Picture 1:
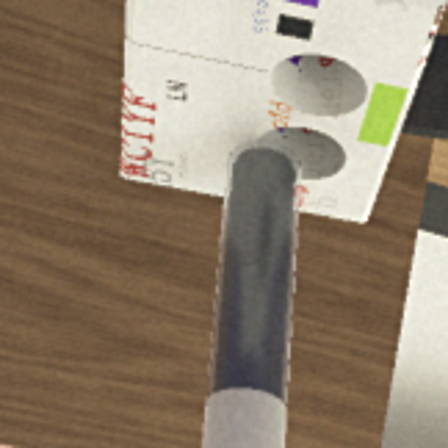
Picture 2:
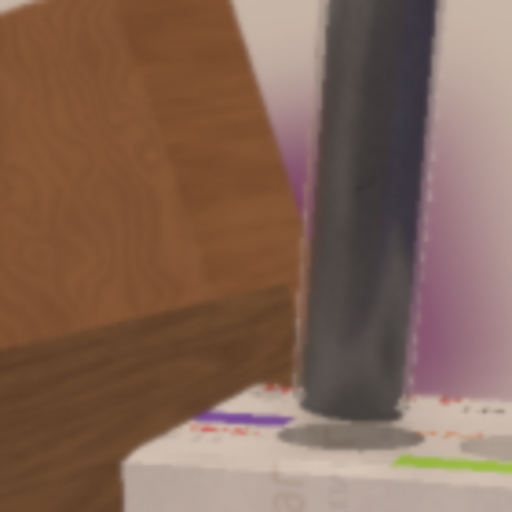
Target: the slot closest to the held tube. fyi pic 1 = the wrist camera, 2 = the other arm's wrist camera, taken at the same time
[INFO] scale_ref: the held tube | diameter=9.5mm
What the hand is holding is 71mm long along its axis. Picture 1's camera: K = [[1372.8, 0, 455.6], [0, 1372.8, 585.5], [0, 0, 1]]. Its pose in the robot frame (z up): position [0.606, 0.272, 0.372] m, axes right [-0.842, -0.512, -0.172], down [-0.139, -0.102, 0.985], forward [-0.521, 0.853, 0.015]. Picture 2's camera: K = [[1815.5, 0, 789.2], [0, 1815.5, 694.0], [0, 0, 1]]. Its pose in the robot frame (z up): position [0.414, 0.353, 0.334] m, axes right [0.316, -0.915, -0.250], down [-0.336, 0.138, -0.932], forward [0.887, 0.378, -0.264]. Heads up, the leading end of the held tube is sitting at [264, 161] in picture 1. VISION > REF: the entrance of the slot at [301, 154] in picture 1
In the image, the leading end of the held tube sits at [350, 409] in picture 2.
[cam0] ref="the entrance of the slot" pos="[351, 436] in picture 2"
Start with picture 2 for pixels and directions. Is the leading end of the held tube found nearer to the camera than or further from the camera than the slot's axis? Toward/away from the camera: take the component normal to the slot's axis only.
Further
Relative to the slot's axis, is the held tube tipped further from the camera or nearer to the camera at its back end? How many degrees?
3° nearer
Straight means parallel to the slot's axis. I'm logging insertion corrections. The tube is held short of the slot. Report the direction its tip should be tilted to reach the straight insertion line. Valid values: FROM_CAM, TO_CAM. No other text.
TO_CAM
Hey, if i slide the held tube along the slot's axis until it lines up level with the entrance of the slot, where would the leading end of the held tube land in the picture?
[350, 426]
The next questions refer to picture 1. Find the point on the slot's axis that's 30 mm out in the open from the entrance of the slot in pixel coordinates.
[278, 367]
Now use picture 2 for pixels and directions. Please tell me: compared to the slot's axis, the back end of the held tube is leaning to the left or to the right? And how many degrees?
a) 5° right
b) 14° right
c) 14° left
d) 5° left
a
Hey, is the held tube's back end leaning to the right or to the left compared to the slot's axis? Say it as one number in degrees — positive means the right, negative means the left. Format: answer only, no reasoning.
+5
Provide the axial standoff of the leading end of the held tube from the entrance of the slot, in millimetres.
1
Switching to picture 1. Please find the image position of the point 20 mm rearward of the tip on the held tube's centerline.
[254, 294]
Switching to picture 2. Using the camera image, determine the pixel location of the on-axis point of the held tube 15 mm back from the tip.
[365, 224]
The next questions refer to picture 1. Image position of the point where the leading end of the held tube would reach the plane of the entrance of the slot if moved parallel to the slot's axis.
[265, 151]
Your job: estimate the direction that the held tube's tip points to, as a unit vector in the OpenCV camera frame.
[0.01, -0.93, 0.36]
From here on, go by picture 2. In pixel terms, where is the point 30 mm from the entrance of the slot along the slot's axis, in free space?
[348, 39]
